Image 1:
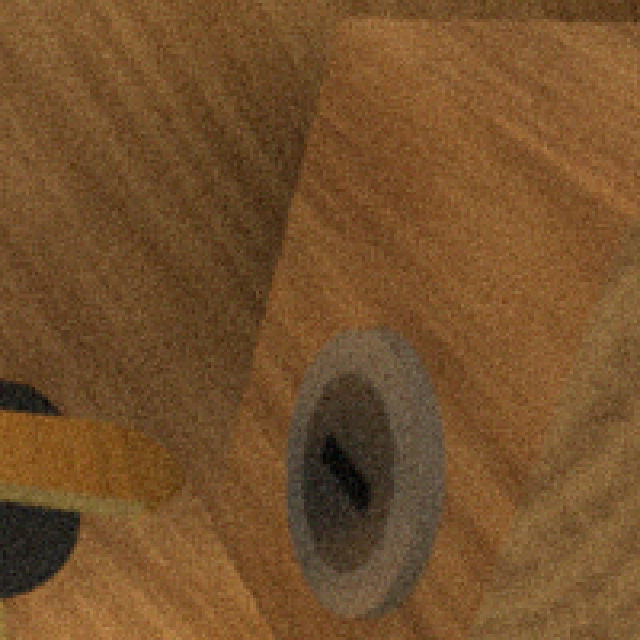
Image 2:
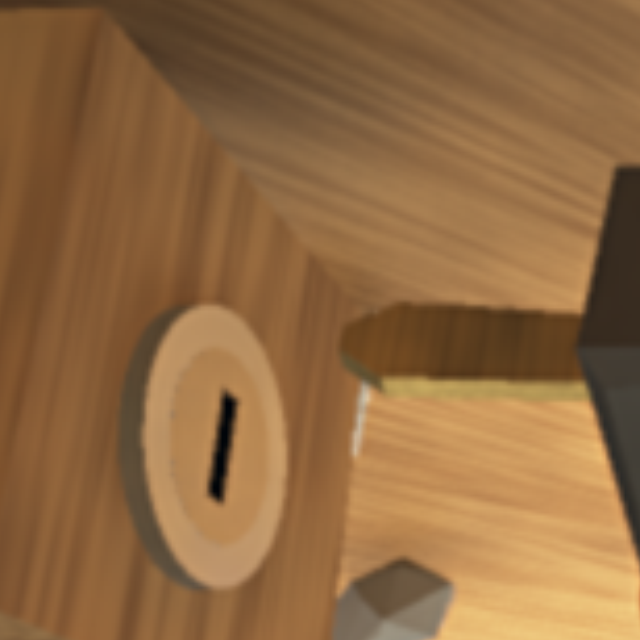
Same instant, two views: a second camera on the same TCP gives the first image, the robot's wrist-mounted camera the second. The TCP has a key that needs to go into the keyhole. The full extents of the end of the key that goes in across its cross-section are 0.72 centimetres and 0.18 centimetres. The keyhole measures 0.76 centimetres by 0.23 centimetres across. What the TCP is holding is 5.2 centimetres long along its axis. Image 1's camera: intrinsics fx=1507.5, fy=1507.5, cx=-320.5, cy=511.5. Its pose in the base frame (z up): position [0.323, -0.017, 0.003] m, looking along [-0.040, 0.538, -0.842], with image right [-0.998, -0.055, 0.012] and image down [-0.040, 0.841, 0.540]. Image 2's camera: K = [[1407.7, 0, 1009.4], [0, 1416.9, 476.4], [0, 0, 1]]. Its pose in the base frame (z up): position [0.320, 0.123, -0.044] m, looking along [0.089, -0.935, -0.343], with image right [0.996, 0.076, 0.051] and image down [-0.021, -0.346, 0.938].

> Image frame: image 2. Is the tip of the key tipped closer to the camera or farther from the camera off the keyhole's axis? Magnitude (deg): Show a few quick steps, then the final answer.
Tip at [343, 346]
10 mm back along its center line: [502, 351]
If it were straight, that would be at [497, 342]
The difference has a component of 6.3 px farther from the camera
At about 4.5 px/mm, that's 6.3 / 4.5 = 1.4 mm
Its back end leans asin(1.4 / 10) = 8° that way, so its tip points closer to the camera
Answer: Closer, 8°
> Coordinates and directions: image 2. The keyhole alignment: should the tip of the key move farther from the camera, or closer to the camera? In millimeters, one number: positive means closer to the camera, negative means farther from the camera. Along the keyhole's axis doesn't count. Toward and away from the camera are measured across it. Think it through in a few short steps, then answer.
Image 2: tip at [343, 346], keyhole at [222, 446]
Image 1: tip at [177, 478], keyhole at [346, 473]
Let g be the gap along the axis, d the offset away from image 2's camera, and s the offset downward in image 2
s ≈ -6.4 mm
In image 2 it looks 7.3 mm out along the axis: 0.9 g + 0.44 d + 0.01 s = 7.3
In image 1 it looks 0.5 mm across the axis (down is positive): -0.99 d + 0.12 s = 0.5
Solving: g = 8.8 mm, d = -1.3 mm
Answer: -1.3
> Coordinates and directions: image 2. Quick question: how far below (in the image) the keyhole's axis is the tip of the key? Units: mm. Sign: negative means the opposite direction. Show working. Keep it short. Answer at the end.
Tip at [343, 346], keyhole at [222, 446]
Gap along the axis ≈ 8.8 mm
Pushed straight in, it lands at [205, 350]
Its miss has a component of 97.1 px up in the image
Scale that way ≈ 15.2 px/mm
Offset = 97.1 / 15.2 = 6.4 mm
Answer: -6.4
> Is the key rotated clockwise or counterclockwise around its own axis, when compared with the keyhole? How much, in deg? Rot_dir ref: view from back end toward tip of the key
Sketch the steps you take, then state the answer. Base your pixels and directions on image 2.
Across its tip, its midline runs from [340, 358] to [346, 334]
Matched to the keyhole, that would run from [341, 361] to [345, 331]
So it's rolled about 19° clockwise
Answer: Clockwise, 19°
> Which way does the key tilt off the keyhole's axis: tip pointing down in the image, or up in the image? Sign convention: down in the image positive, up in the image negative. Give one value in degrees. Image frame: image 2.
-3
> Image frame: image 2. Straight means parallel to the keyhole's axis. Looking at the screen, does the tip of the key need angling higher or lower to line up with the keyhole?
Lower
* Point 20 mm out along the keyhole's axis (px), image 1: [42, 469]
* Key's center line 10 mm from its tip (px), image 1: [39, 457]
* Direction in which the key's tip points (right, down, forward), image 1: [0.98, 0.14, 0.10]
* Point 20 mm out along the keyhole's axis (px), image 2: [525, 437]
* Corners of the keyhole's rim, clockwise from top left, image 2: [222, 387], [238, 400], [222, 506], [205, 494]
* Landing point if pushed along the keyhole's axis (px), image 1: [303, 480]
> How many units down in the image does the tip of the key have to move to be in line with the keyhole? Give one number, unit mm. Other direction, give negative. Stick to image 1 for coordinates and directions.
-0.5
